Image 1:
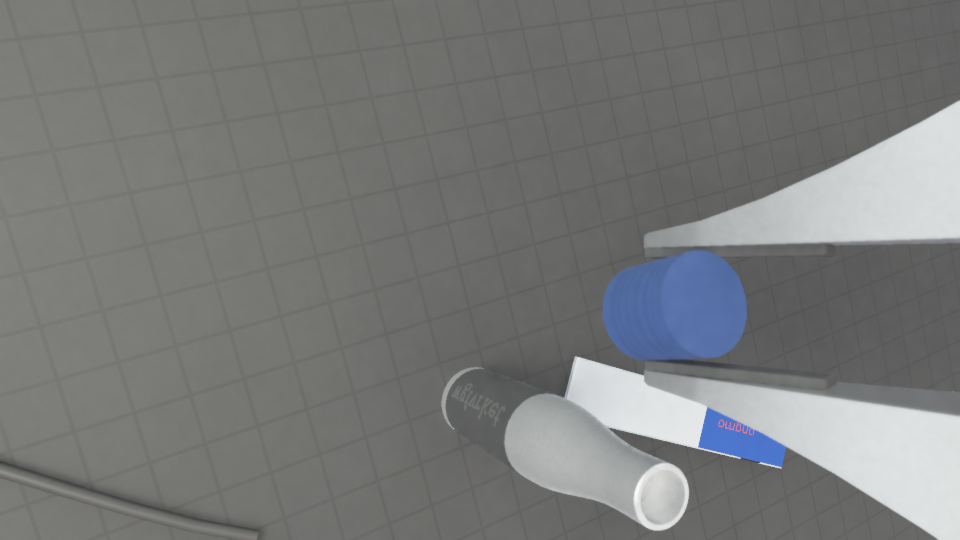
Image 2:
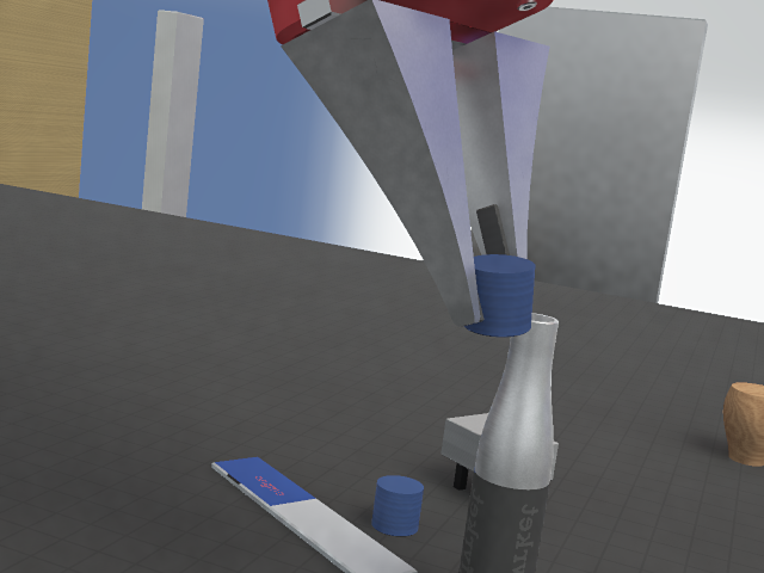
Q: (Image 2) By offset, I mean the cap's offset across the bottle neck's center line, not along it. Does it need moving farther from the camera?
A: Yes.
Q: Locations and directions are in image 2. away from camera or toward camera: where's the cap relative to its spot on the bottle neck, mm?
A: toward camera, 33.5 mm
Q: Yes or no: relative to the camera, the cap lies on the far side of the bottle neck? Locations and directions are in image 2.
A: No
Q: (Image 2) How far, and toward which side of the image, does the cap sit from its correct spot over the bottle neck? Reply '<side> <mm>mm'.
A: left 9.7mm
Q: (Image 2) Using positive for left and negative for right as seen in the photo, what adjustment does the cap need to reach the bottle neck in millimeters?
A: -9.7 mm
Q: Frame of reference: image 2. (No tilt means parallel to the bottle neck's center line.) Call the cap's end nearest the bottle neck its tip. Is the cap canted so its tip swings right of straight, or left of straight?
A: Right
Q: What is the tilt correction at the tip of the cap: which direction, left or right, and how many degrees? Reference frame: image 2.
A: Left, 5°
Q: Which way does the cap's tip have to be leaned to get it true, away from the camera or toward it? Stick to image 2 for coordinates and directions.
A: Toward
